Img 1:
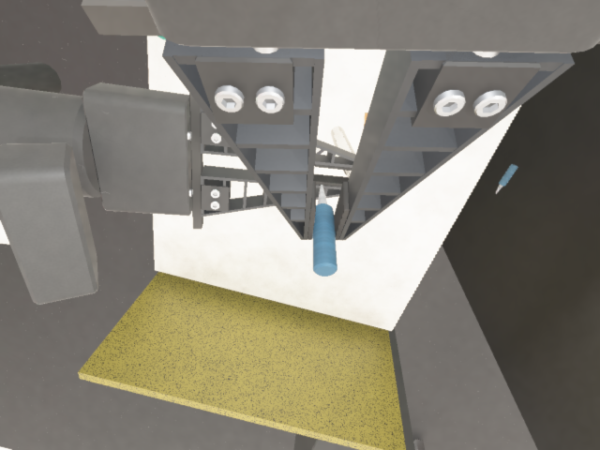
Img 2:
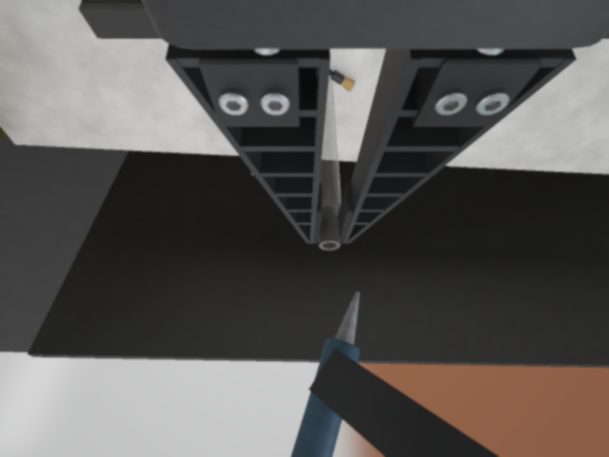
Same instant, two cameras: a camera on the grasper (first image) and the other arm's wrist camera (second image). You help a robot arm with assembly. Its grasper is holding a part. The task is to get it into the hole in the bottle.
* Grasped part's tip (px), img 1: (321, 185)
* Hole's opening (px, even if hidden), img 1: (357, 180)
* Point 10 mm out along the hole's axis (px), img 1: (360, 187)
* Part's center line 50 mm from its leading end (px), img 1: (325, 267)
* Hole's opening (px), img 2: (329, 245)
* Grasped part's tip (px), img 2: (357, 292)
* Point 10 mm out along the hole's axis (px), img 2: (330, 266)
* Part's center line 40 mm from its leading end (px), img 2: (319, 427)
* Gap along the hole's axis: 29.8 mm
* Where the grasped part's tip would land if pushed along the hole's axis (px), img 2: (351, 214)
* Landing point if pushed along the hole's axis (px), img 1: (318, 165)
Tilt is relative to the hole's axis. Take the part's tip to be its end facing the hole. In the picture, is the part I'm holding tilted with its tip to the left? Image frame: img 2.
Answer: No
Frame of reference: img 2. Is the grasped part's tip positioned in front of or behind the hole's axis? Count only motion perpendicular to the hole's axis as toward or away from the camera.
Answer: In front
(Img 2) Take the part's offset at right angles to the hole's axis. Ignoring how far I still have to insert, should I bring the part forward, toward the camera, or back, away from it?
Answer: I should bring it back.
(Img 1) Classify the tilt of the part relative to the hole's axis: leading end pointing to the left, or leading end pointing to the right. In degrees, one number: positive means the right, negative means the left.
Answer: 8
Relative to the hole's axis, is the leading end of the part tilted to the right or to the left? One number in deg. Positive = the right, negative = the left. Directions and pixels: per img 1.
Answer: 8
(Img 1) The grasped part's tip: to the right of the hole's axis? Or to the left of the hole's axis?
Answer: Left
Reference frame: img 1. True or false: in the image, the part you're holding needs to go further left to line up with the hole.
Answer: False
